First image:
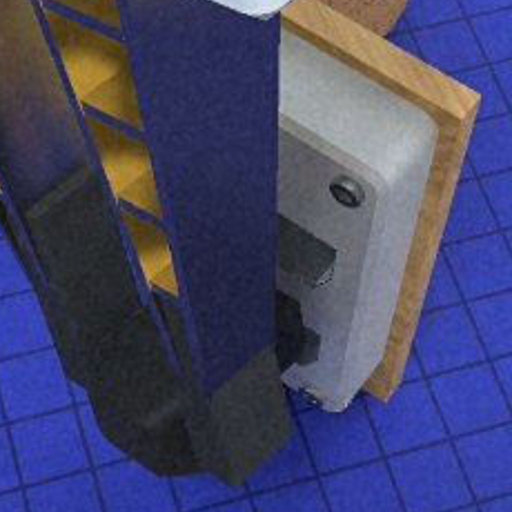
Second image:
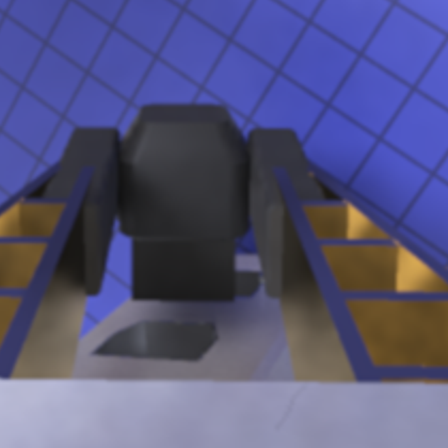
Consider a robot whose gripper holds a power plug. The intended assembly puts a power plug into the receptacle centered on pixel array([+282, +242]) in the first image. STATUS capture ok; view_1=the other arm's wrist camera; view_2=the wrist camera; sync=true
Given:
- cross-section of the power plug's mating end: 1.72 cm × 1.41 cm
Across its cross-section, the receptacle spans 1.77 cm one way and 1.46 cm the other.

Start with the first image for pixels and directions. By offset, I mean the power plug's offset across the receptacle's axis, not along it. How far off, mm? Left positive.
-5 mm
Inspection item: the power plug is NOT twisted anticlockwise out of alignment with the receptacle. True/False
False
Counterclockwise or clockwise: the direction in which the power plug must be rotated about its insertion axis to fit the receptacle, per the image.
clockwise
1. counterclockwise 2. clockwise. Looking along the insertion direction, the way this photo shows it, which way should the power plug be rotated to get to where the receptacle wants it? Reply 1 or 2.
2
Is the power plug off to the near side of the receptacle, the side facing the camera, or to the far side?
far
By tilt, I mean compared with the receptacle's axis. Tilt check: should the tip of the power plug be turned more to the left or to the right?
left
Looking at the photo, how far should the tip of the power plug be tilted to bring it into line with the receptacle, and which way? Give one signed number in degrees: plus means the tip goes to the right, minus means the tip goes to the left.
-9°
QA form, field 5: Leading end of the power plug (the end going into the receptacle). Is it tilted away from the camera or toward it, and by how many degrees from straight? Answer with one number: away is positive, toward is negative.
2°
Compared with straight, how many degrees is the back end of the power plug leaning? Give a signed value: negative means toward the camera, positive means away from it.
-2°
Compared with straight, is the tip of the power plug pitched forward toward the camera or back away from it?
The tip is pitched back away from the camera.
